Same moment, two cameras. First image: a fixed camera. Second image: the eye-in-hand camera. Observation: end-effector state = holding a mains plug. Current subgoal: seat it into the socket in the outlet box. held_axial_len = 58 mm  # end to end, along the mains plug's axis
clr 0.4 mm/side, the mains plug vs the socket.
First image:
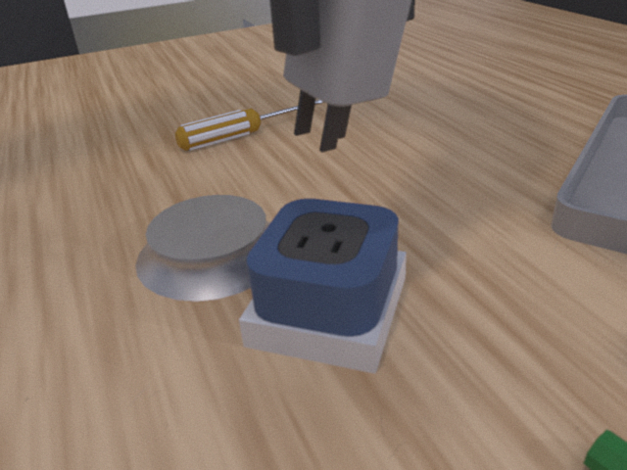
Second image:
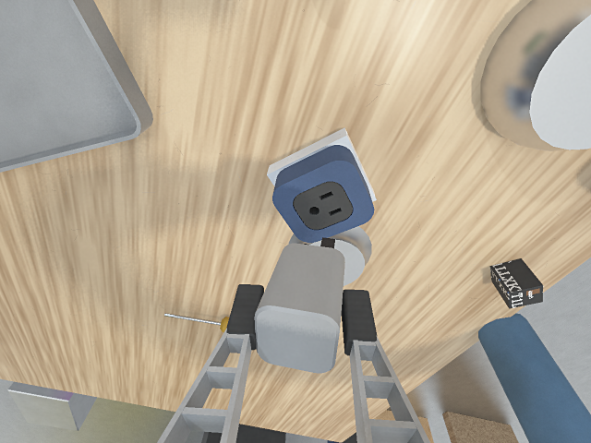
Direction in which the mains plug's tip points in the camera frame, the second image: [0.19, -0.45, 0.87]
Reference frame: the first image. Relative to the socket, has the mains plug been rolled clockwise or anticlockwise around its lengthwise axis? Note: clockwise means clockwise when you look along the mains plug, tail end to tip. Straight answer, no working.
Clockwise
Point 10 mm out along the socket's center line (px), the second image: [323, 217]
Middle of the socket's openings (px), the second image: [323, 207]
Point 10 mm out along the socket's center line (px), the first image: [322, 212]
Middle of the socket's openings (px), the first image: [323, 236]
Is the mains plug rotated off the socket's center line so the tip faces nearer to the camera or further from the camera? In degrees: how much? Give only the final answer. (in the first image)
1° further
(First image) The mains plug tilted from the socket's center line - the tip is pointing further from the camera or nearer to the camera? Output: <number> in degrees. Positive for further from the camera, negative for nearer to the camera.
1
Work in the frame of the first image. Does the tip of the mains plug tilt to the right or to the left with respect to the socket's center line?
Left
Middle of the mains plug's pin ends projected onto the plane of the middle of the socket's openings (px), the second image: [317, 207]
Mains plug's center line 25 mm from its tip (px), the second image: [309, 280]
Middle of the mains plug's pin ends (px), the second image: [317, 248]
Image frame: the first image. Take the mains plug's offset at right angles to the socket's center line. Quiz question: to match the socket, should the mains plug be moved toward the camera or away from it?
Toward it
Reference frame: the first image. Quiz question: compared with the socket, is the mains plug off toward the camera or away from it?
Away from it
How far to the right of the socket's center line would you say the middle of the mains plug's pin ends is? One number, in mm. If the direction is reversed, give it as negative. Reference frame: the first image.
2
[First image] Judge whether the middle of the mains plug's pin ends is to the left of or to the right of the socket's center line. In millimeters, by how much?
2 mm right
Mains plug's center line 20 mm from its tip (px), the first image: [336, 81]
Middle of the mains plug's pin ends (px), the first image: [325, 139]
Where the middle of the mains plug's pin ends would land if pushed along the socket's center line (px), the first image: [330, 231]
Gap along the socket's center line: 37 mm
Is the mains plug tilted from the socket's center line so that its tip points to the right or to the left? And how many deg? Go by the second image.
7° right
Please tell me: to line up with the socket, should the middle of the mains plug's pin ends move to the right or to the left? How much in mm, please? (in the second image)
4 mm right
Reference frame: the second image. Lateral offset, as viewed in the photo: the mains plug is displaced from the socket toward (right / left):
Left
